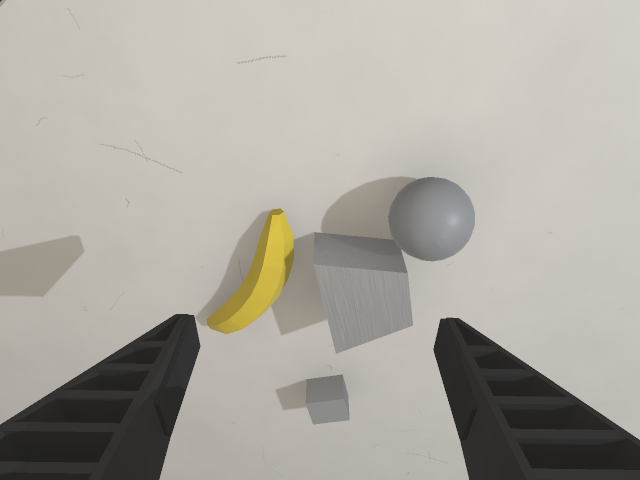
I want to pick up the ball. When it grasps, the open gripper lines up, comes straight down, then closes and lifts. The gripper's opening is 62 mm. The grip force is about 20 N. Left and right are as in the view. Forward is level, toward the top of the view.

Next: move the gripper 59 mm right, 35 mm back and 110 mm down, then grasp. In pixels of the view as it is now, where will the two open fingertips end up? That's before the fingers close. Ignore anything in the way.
(372, 228) and (489, 230)

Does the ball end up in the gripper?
No.

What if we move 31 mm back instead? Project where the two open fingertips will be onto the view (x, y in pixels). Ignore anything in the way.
(213, 405) and (419, 408)

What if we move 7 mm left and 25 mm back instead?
(188, 392) and (400, 395)
